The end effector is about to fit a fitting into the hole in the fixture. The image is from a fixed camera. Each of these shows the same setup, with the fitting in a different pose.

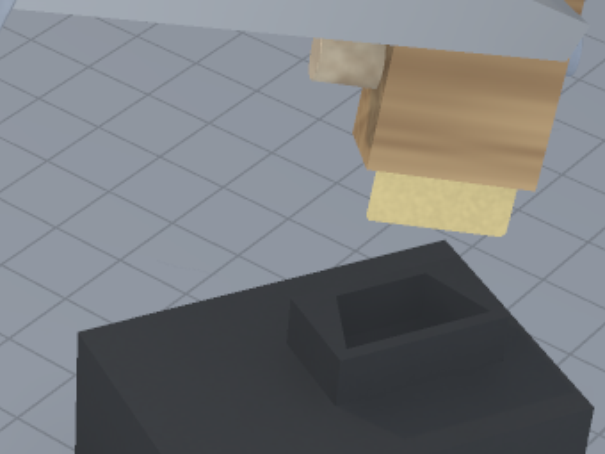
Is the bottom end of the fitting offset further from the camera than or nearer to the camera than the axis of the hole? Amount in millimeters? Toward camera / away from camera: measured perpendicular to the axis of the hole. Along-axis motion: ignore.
Further, 1.6 mm
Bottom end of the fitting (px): (429, 216)

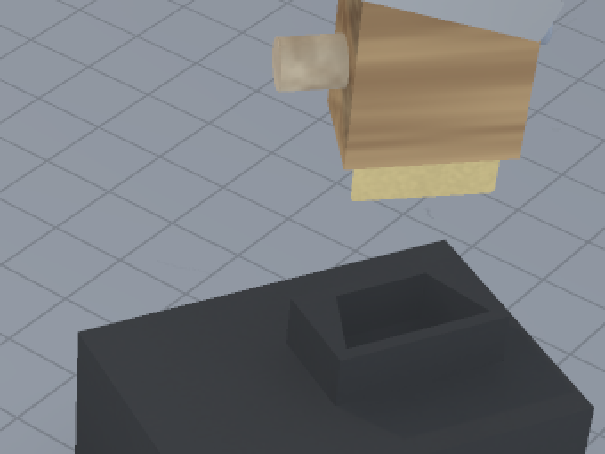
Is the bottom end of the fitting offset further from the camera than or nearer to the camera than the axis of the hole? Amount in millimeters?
Nearer, 0.3 mm
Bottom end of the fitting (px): (415, 175)

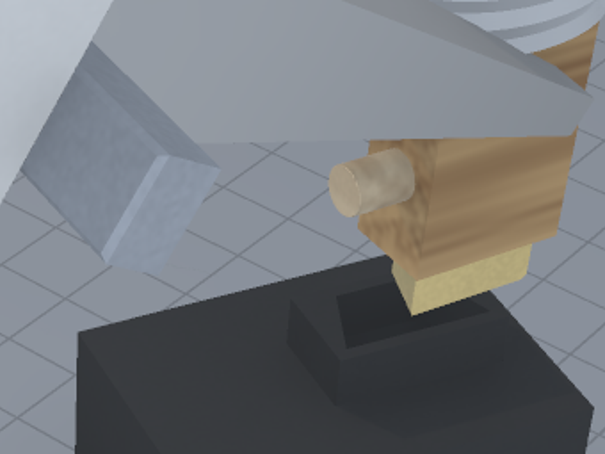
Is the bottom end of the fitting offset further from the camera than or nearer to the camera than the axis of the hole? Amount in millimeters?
Nearer, 3.8 mm
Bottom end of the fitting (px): (448, 280)

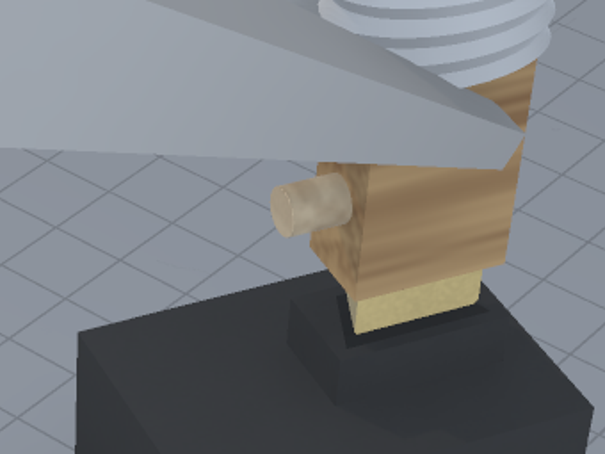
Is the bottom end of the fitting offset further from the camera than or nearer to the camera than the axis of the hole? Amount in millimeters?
0.0 mm
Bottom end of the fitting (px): (400, 301)

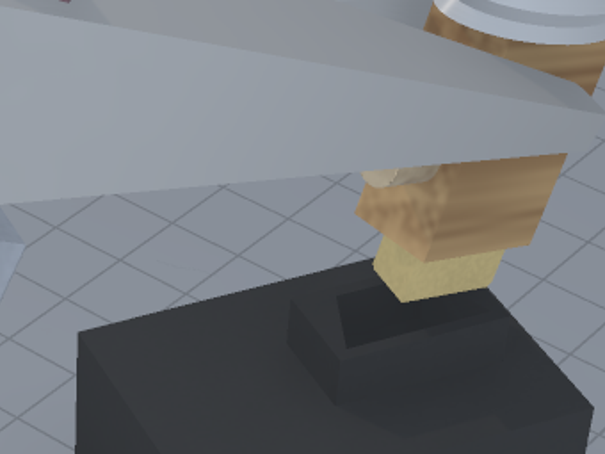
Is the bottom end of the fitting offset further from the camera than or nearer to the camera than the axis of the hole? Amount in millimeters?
Further, 2.5 mm
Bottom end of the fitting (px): (423, 279)

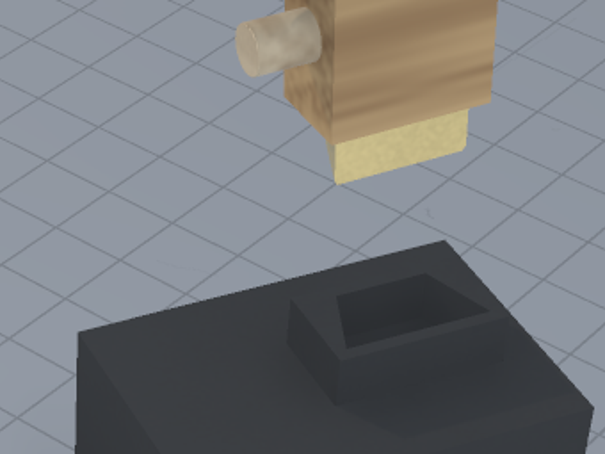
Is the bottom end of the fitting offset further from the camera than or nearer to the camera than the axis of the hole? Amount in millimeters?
Nearer, 2.3 mm
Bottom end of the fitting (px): (384, 152)

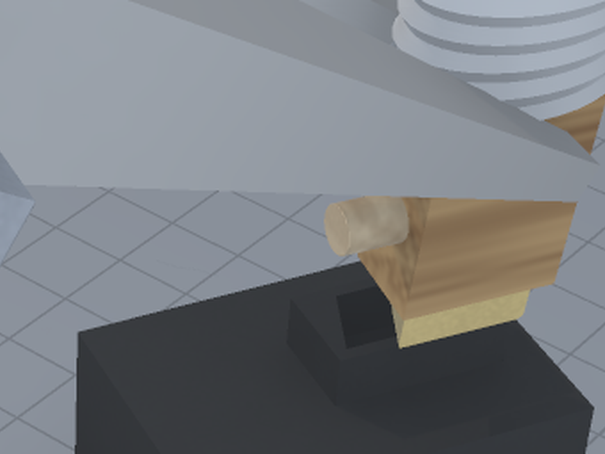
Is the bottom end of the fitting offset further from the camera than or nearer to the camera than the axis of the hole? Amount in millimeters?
Nearer, 4.0 mm
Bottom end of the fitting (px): (444, 313)

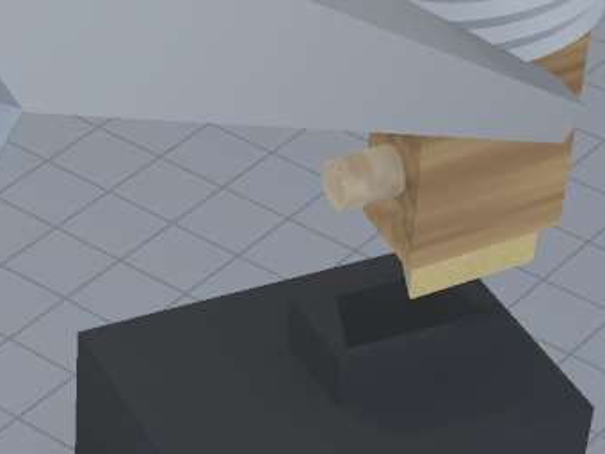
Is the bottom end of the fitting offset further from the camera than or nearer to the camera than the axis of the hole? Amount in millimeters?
Further, 3.2 mm
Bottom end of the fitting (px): (455, 261)
